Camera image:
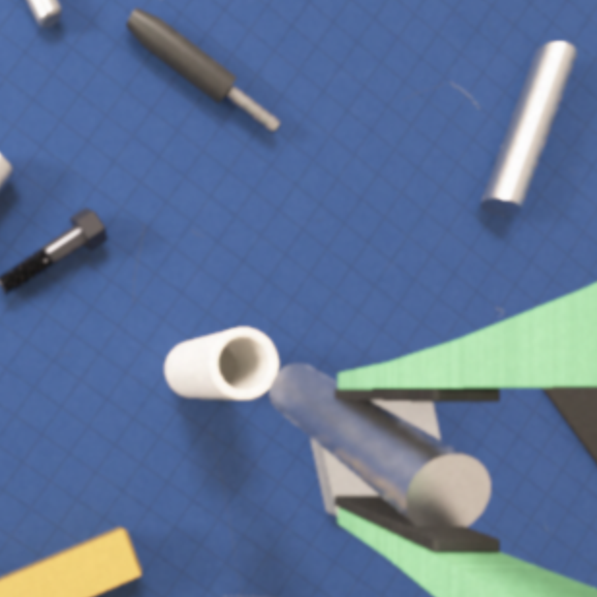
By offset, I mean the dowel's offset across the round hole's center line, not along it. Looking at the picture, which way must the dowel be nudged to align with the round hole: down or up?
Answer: Up
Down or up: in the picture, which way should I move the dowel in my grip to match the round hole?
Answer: up
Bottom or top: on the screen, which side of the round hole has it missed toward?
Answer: bottom
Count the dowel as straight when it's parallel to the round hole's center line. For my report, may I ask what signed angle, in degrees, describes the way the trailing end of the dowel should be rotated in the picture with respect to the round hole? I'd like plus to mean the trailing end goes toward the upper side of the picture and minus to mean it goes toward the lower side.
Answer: +14.9°
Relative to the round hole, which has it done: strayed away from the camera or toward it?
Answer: away
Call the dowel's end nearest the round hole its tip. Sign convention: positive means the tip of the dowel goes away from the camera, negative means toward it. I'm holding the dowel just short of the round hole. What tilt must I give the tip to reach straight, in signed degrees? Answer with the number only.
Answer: -4.4
